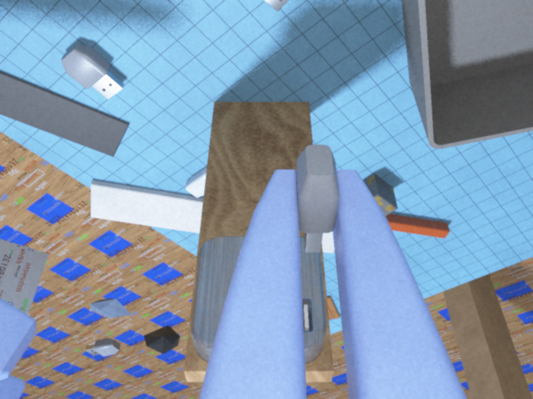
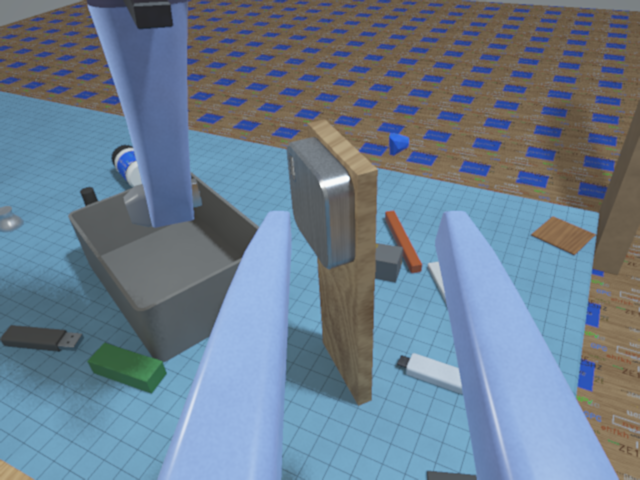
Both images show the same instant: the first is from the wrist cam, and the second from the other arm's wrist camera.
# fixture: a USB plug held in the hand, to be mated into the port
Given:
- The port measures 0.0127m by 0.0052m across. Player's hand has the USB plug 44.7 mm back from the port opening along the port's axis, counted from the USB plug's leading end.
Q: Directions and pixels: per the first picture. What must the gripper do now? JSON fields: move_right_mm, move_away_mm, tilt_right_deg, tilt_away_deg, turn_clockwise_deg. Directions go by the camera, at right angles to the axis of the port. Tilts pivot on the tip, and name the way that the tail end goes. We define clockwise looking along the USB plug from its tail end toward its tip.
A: {"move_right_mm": 0.0, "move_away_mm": -0.1, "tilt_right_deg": 0, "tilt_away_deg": 0, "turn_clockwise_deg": 0}
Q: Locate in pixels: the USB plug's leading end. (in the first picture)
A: (311, 236)
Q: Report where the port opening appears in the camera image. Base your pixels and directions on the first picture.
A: (303, 314)
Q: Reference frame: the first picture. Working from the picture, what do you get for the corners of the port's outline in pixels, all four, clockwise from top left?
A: (296, 299), (310, 299), (312, 330), (297, 330)
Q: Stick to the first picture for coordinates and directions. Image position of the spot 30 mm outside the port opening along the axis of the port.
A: (308, 266)
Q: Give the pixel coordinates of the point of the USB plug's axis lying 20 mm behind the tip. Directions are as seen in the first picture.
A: (316, 189)
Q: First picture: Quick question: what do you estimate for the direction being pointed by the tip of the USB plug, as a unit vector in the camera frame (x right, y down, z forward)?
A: [0.00, 0.68, 0.73]
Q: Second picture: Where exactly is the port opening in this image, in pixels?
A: (292, 167)
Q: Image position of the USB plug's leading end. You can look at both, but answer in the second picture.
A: (198, 191)
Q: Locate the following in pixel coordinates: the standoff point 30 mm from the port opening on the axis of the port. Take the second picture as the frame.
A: (230, 183)
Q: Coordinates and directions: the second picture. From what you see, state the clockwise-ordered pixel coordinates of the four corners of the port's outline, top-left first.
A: (289, 153), (293, 158), (295, 181), (291, 176)
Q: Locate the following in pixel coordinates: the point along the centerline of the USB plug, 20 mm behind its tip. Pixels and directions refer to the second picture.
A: (153, 203)
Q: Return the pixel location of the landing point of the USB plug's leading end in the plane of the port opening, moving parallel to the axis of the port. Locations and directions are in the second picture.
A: (292, 167)
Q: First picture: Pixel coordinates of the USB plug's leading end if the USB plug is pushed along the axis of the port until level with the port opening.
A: (303, 314)
